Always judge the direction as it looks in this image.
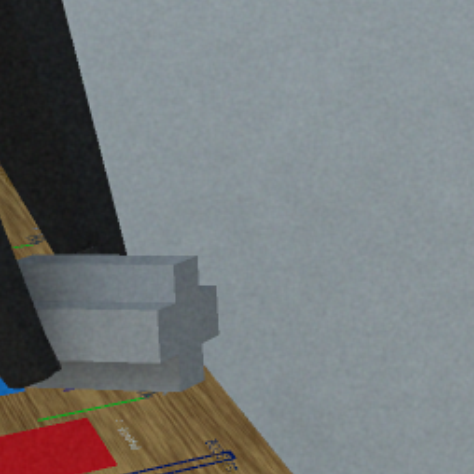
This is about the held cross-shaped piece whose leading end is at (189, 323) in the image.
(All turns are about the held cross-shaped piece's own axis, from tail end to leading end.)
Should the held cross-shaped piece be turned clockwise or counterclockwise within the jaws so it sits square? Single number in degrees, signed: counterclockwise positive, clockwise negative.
11.2
